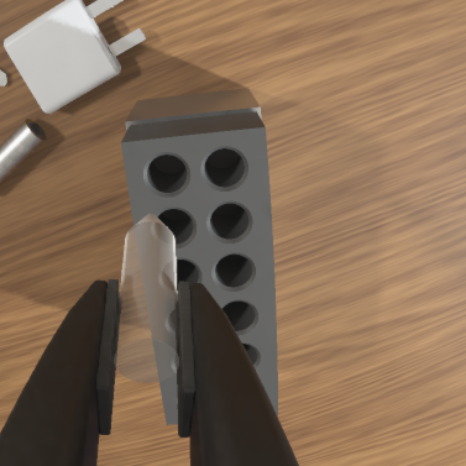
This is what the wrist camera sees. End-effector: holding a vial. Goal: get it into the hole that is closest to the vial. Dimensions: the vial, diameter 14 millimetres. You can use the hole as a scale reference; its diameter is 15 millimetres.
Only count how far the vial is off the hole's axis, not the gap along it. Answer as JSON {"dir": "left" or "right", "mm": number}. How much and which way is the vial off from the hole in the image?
{"dir": "left", "mm": 2.7}
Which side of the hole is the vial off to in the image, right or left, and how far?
Left, 2.7 mm
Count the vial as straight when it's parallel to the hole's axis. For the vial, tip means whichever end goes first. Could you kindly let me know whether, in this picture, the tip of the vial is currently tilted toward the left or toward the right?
The tip is tilted toward the left.
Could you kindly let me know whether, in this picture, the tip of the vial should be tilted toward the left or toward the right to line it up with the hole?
The tip should be tilted toward the right.
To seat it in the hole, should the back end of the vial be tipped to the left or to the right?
left
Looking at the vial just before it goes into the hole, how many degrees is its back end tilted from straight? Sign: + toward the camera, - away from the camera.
-9°
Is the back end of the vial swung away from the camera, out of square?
Yes
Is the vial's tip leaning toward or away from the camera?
It's leaning toward the camera.
